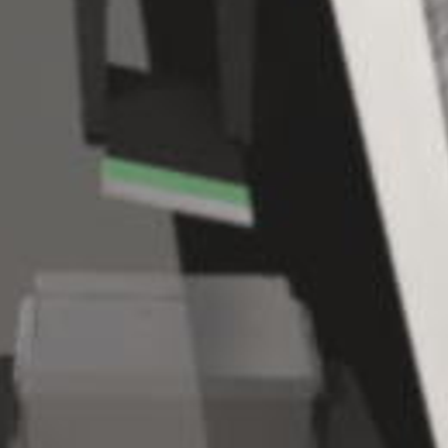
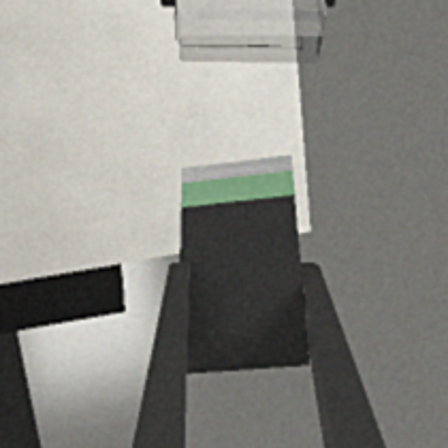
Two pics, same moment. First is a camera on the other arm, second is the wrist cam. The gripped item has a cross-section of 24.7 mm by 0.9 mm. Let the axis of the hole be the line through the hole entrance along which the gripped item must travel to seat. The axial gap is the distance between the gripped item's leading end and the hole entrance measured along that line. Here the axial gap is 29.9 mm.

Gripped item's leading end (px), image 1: [178, 208]
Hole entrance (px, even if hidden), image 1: [161, 305]
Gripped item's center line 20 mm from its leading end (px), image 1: [173, 143]
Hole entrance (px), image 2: [250, 49]
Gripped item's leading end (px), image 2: [236, 162]
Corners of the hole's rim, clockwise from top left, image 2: [197, 46], [302, 47], [302, 51], [197, 51]
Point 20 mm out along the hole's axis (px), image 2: [253, 117]
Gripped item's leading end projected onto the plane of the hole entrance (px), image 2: [233, 57]
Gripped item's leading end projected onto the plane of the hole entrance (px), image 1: [189, 324]

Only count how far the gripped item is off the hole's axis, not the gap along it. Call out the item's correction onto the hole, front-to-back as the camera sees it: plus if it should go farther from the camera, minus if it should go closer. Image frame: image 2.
-2.9 mm

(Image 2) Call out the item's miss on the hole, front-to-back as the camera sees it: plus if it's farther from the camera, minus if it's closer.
+2.9 mm

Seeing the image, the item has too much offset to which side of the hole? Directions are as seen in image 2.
The left

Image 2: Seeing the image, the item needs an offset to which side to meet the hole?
The right

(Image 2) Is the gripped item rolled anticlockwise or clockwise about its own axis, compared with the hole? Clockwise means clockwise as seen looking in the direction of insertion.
Anticlockwise

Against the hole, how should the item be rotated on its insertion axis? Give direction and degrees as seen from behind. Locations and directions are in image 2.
Clockwise 13.0°

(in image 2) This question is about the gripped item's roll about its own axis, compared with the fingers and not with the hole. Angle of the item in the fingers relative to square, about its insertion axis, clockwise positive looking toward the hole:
-13.0°

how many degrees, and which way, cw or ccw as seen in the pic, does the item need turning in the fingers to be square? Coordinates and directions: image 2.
13.0° cw

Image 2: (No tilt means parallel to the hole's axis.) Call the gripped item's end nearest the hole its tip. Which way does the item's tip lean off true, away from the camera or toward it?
Away

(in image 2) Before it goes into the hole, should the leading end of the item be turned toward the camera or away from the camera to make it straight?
toward

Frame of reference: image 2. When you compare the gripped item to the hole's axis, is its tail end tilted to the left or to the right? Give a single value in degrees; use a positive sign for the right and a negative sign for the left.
0.0

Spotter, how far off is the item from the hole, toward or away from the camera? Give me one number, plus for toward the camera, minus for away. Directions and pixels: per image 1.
-3.6 mm

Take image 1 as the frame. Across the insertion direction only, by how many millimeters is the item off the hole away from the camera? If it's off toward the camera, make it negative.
+3.6 mm
